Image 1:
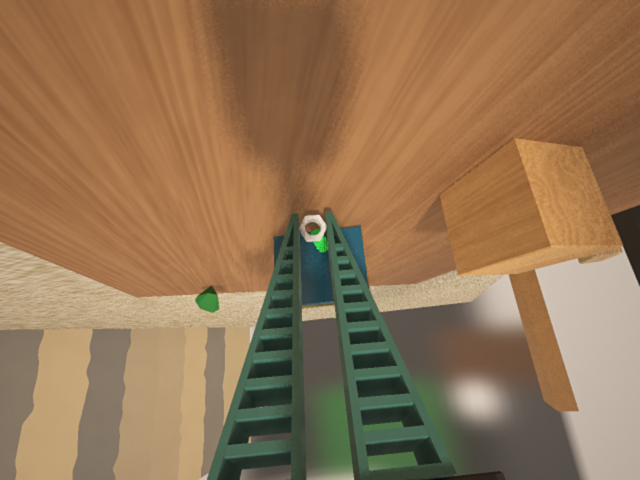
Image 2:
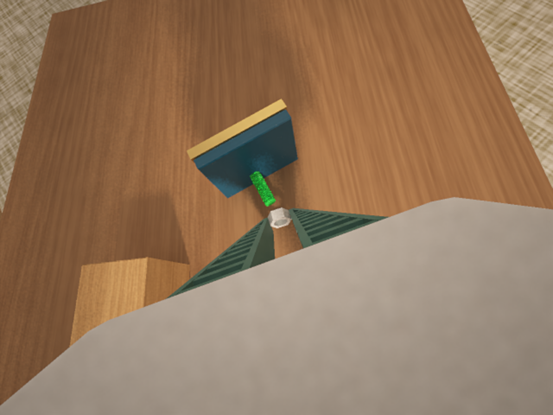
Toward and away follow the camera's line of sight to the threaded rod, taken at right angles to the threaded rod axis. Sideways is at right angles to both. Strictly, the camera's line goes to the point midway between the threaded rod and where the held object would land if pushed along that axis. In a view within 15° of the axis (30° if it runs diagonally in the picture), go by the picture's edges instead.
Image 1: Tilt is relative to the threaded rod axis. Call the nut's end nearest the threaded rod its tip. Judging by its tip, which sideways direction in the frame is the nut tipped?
Left
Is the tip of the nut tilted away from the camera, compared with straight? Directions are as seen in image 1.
Yes
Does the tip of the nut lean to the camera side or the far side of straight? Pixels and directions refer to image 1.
It leans to the far side, by 14°.
